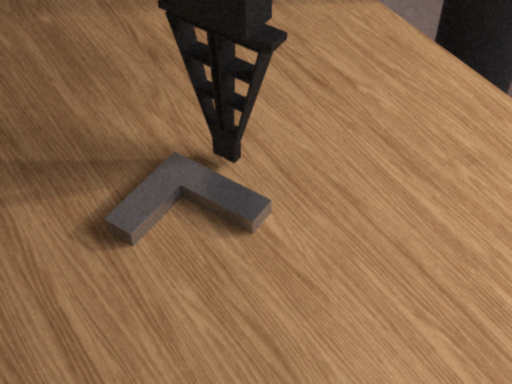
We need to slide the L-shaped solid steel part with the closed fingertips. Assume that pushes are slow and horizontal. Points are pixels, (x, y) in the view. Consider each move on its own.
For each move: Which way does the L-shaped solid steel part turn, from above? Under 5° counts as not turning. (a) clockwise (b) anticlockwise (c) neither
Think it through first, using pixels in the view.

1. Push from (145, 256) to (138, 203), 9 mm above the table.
Center of mass: (186, 197)
Looking along the push, its line passes 34 mm left of the center of mass.
Pushing on the left turns it clockwise.
Answer: a

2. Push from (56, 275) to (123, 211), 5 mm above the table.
Center of mass: (186, 197)
Looking along the push, its line passes 31 mm left of the center of mass.
Pushing on the left turns it clockwise.
Answer: a

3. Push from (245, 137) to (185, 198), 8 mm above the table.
Center of mass: (186, 197)
The line of the push goes through the center of mass.
That leaves almost no lever to turn it.
Answer: c

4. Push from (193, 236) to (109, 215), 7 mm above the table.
Center of mass: (186, 197)
Looking along the push, its line passes 32 mm left of the center of mass.
Pushing on the left turns it clockwise.
Answer: a

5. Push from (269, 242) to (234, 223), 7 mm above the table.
Center of mass: (186, 197)
The line of the push goes through the center of mass.
That leaves almost no lever to turn it.
Answer: c
